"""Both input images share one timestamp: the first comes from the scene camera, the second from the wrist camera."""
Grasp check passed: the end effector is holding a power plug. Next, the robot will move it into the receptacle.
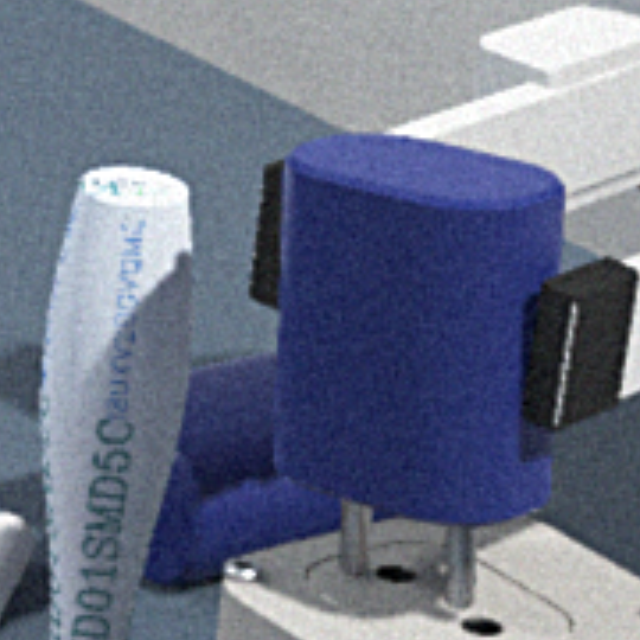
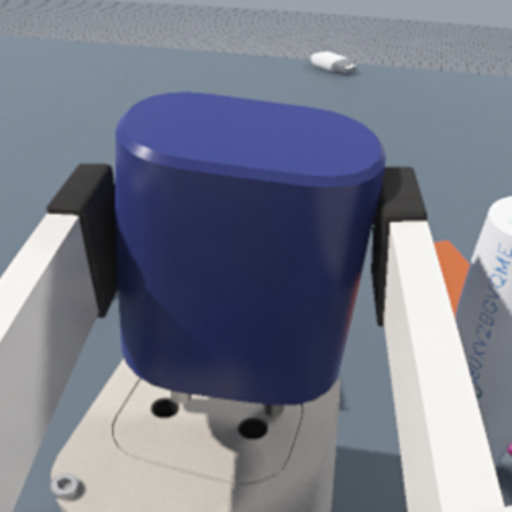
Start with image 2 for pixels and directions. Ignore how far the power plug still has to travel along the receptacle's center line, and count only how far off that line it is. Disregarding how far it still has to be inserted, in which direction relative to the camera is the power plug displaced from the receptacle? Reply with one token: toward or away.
away
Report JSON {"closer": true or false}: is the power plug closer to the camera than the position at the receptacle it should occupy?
{"closer": false}
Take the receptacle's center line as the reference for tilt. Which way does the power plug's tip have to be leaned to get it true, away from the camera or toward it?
Toward
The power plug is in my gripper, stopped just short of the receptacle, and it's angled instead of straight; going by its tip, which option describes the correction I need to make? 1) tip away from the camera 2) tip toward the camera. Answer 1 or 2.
2
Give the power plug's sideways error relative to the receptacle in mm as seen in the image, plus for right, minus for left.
+4.1 mm
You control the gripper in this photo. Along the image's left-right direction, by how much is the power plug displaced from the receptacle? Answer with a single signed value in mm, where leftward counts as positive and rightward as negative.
-4.1 mm
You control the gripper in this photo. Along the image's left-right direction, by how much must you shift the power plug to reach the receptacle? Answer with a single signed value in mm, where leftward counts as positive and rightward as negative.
+4.1 mm
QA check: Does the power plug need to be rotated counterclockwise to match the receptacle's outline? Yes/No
No
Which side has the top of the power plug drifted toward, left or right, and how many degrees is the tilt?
Right, 6°
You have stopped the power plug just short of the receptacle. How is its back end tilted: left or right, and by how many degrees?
Right, 6°
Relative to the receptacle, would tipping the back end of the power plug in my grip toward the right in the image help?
No
